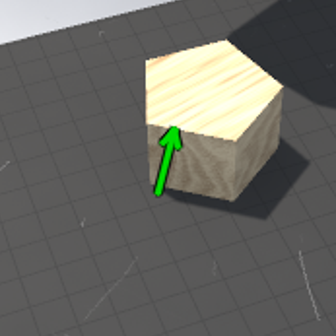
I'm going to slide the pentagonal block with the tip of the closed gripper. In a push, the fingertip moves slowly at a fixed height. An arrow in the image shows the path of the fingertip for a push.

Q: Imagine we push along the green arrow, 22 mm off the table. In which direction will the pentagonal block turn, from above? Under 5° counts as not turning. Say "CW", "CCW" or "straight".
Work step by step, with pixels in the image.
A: The push goes from (158, 192) to (174, 130).
In the image, it goes mostly up.
The center of mass is at (207, 120). Projected to the push's height, it's at (207, 108).
The push's line passes left of the center of mass.
Pushing up, left of the center of mass, turns it clockwise.
Answer: CW
